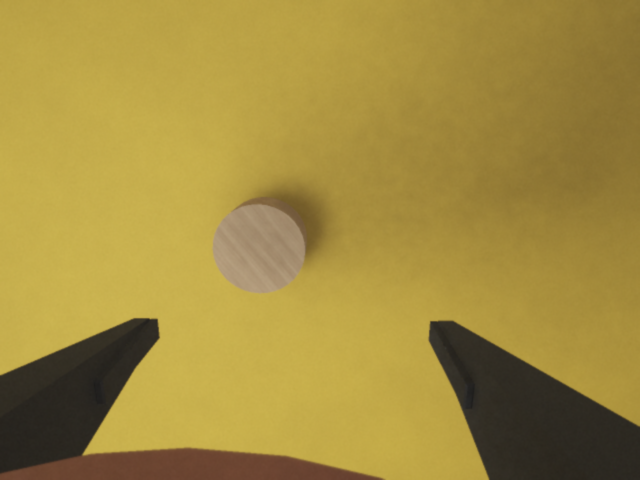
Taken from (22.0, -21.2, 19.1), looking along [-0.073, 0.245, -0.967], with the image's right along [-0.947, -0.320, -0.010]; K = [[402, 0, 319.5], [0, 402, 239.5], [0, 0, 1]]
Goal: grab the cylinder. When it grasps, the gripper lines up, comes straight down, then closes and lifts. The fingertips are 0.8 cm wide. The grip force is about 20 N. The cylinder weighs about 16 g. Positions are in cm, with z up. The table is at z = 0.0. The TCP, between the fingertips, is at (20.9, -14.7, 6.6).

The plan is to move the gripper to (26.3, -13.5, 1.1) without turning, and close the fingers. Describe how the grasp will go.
A finger hits the cylinder on the way in.

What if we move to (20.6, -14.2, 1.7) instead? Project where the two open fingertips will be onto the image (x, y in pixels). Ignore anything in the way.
(205, 290) and (404, 292)

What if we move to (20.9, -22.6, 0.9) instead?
(251, 111) and (465, 112)

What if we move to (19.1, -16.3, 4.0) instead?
(238, 277) and (470, 279)
